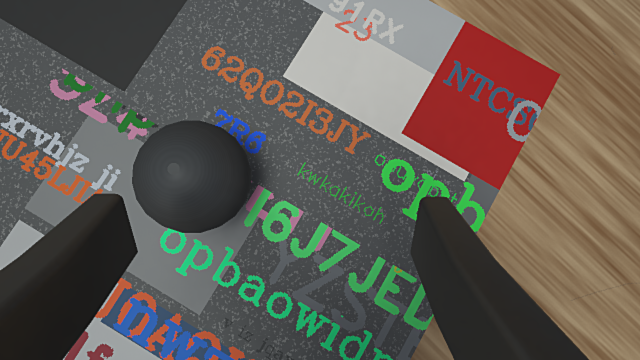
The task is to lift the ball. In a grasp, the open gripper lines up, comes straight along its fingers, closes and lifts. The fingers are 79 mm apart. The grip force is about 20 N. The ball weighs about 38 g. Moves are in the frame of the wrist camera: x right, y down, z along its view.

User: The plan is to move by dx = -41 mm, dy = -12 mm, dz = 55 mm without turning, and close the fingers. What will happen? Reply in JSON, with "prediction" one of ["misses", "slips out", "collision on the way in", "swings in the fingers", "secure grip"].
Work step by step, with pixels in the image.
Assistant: Open fingertips: [103, 180] and [288, 182]
Their height above the table: 29 mm
Way in: clear.
The fingers overlap it by 20 mm from their tips.
Width at the pads: 47 mm
Once gripped, the pads press on it about 15° from head-on.
Weight: about 38 g
Center of mass: [194, 176]
The pads can hold that.
Answer: {"prediction": "secure grip"}
